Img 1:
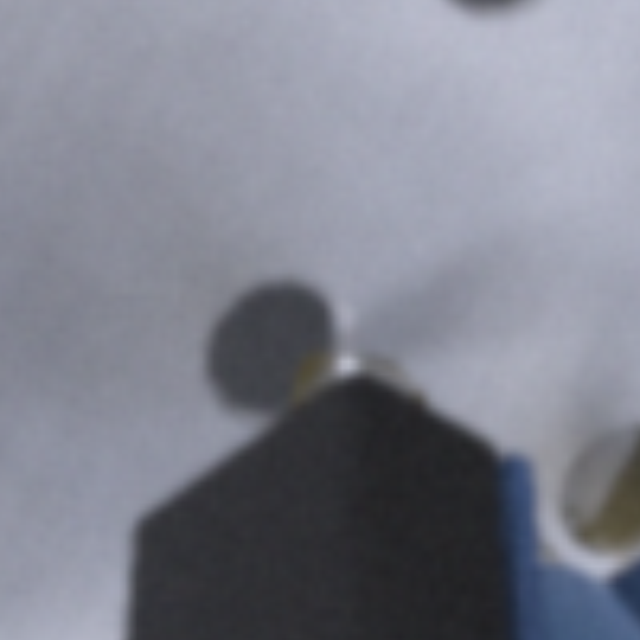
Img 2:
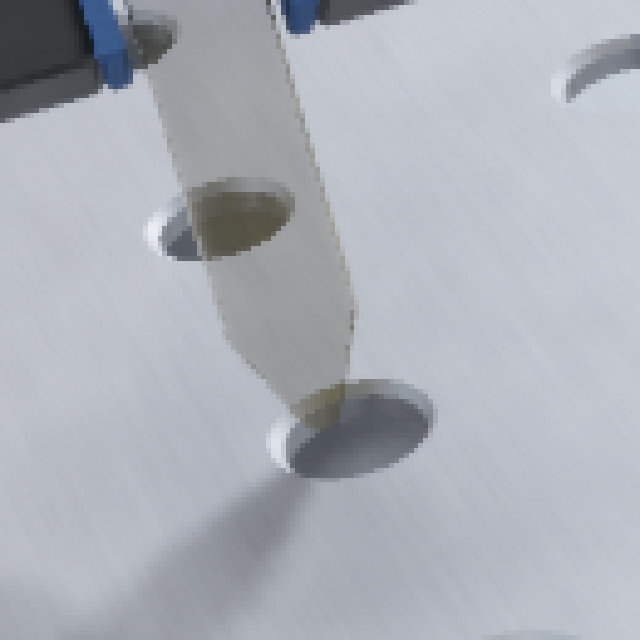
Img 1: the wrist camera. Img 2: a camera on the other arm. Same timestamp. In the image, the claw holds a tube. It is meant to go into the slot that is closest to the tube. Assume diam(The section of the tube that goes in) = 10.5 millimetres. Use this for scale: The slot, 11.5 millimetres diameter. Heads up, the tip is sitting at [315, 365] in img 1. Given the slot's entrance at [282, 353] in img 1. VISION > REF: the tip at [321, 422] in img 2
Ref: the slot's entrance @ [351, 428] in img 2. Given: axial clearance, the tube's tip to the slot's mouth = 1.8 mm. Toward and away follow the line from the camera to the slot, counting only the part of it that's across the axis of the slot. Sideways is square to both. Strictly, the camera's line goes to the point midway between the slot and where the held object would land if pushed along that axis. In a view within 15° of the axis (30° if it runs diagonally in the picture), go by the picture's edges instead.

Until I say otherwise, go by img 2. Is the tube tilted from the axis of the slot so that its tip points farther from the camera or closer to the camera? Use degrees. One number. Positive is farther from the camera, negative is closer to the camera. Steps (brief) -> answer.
Tip at [321, 422]
30 mm back along its center line: [222, 85]
If it were straight, that would be at [225, 96]
The difference has a component of 11.7 px farther from the camera
At about 6.24 px/mm, that's 11.7 / 6.24 = 1.9 mm
Its back end leans asin(1.9 / 30) = 4° that way, so its tip points closer to the camera
=> -4
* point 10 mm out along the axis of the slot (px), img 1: [326, 402]
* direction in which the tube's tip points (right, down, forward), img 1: [-0.34, -0.36, 0.87]
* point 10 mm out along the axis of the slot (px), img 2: [320, 322]
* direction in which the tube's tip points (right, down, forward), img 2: [0.31, 0.90, 0.31]
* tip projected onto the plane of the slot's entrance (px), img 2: [327, 441]
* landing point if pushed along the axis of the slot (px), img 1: [308, 357]
